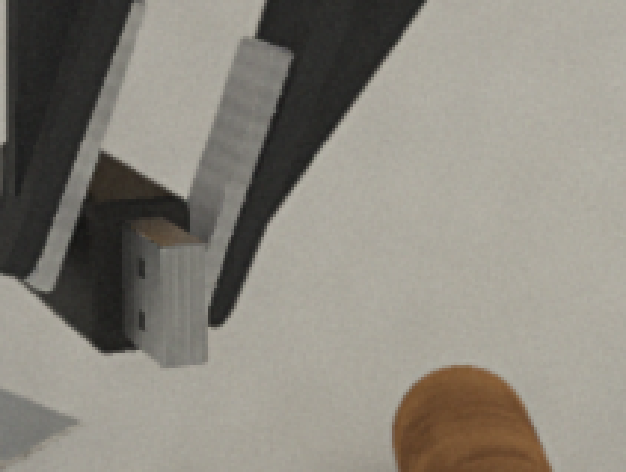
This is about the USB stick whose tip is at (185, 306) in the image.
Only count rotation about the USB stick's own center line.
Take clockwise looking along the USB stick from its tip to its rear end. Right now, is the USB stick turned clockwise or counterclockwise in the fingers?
Counterclockwise
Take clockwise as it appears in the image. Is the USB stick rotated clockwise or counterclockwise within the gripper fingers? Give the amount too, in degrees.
Counterclockwise, 20°
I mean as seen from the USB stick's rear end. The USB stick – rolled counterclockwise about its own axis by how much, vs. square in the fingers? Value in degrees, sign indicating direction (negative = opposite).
-20
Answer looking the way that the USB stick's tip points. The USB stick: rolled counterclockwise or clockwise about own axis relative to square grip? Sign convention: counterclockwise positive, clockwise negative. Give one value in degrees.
-20
